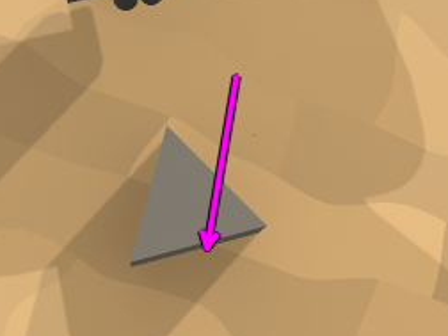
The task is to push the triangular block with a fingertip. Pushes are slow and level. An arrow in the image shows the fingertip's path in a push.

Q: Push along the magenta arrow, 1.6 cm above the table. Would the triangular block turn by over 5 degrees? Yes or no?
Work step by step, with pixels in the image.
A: The push goes from [236, 77] to [207, 247].
In the image, it goes mostly down.
The center of mass is at [186, 208].
The push's line passes right of the center of mass.
Pushing down, right of the center of mass, turns it clockwise.
Answer: Yes
